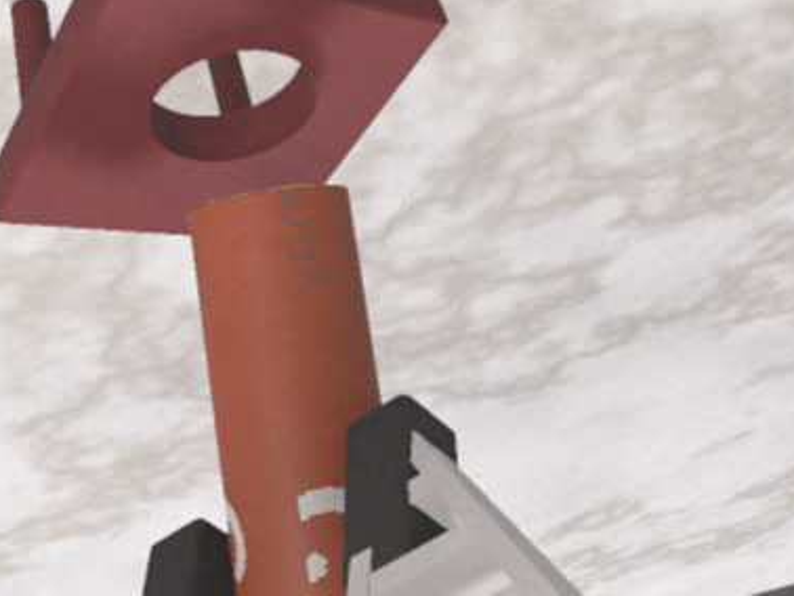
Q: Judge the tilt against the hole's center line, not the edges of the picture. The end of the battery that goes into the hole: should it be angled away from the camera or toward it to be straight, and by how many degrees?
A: Away from the camera, 27°
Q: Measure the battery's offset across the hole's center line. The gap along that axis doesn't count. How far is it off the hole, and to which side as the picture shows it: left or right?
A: 1 mm to the right
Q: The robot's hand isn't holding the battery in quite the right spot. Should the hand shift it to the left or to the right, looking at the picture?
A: It should shift it to the left.
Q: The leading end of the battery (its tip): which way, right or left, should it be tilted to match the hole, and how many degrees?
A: Left, 7°
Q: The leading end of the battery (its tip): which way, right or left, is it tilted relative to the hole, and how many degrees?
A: Right, 7°
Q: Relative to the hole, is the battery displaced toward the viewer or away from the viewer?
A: Away from the viewer
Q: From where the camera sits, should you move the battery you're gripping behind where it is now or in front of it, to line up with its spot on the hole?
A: In front
